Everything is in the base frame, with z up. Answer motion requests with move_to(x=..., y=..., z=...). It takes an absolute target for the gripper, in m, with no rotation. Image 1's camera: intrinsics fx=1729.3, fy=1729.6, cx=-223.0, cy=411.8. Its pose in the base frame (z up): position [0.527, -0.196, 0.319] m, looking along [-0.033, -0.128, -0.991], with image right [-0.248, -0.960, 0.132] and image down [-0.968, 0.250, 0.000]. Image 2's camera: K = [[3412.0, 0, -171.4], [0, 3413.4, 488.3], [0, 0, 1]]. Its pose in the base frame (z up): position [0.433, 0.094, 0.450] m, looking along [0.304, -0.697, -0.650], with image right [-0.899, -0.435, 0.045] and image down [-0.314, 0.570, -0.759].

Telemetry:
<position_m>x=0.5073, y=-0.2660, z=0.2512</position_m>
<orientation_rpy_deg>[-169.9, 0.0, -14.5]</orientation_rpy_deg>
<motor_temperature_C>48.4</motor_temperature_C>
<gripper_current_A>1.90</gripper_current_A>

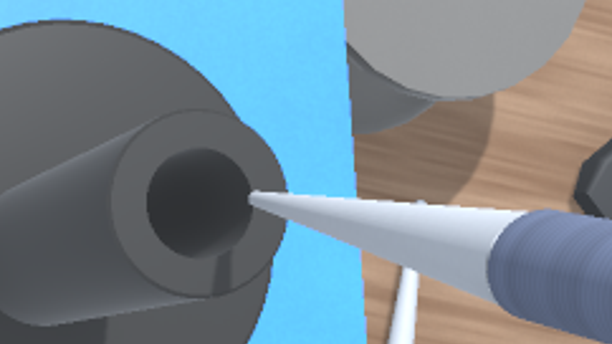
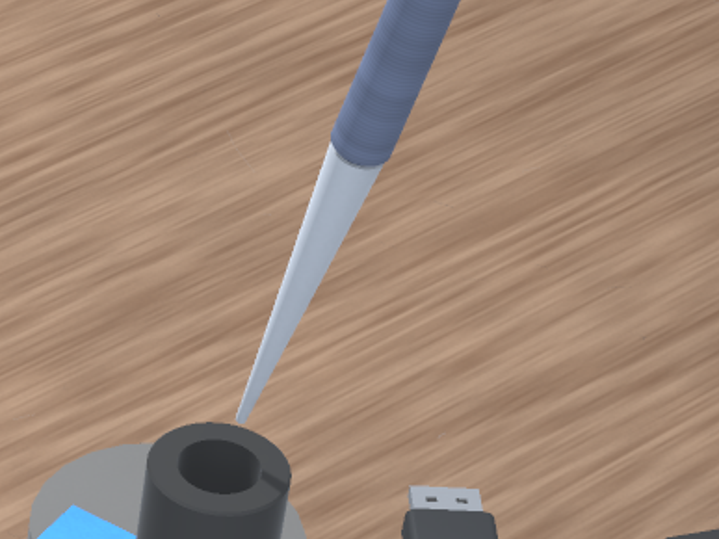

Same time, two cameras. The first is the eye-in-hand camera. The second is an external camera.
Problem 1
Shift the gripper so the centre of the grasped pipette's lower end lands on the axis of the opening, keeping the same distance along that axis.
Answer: move_to(x=0.5084, y=-0.2627, z=0.2512)
